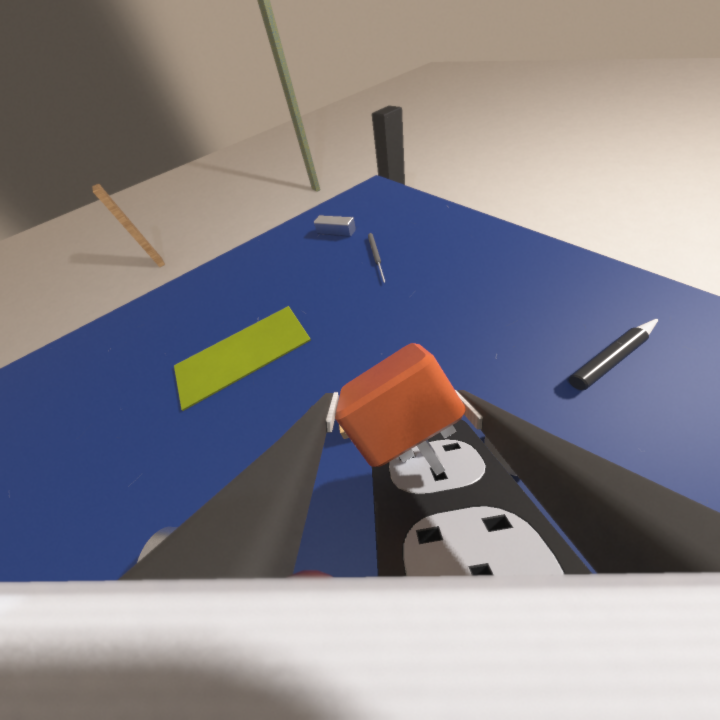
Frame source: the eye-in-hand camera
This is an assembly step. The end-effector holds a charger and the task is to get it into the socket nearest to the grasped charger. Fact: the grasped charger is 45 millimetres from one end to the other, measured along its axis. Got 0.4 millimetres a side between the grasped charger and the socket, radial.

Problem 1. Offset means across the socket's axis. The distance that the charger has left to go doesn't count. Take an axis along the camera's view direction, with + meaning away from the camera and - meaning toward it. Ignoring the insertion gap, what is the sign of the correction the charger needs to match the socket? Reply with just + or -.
+

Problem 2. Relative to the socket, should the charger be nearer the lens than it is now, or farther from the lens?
Farther

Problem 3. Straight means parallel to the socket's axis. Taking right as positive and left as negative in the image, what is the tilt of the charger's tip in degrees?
20.8°

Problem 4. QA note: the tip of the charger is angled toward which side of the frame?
Right
